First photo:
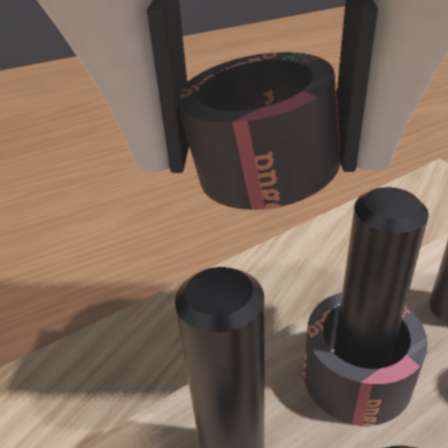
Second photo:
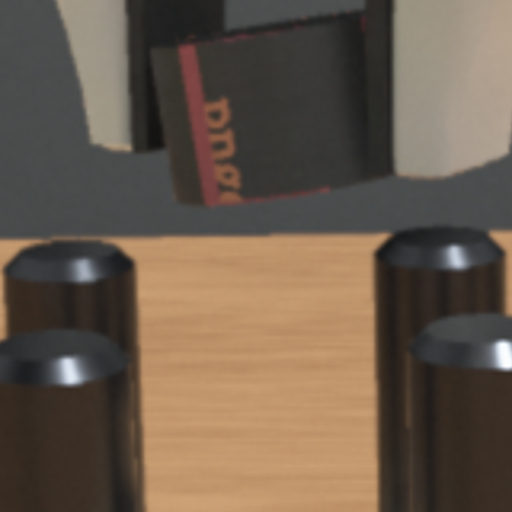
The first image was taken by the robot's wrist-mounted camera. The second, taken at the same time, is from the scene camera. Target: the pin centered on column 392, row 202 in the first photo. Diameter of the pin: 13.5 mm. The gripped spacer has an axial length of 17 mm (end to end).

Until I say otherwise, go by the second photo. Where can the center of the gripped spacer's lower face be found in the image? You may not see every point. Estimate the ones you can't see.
(299, 181)
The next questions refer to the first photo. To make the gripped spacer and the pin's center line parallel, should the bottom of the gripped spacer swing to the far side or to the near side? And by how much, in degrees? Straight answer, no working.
1.7° to the near side
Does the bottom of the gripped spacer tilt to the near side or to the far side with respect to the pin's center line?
Far side
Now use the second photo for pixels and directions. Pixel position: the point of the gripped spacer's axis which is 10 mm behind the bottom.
(285, 90)
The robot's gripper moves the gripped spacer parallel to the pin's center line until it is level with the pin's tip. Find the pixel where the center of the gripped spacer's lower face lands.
(300, 202)
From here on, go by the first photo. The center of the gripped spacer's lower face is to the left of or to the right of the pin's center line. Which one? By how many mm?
23.3 mm left
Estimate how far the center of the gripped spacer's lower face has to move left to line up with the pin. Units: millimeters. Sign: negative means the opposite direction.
-23.3
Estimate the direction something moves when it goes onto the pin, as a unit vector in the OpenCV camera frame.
[0.01, 0.76, 0.65]
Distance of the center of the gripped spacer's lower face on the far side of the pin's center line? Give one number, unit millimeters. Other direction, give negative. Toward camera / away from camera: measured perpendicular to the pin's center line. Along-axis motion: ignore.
+4.8
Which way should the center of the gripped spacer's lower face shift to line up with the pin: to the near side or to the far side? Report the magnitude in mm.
4.8 mm to the near side
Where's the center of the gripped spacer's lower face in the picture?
(269, 167)
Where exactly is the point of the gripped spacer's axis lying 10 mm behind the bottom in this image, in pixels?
(260, 120)
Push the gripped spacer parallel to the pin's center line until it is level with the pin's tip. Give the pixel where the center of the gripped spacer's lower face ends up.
(269, 177)
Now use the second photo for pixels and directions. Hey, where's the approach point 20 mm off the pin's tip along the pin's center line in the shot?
(436, 39)
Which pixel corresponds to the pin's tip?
(439, 236)
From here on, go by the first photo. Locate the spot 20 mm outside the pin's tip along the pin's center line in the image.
(413, 97)
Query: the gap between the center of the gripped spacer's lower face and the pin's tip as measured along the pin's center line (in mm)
2.3
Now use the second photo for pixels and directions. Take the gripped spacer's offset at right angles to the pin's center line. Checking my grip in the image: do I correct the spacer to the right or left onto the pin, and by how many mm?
Right, 14.4 mm
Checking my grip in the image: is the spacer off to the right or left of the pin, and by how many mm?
Left, 14.4 mm
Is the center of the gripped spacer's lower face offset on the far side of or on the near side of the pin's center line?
Far side
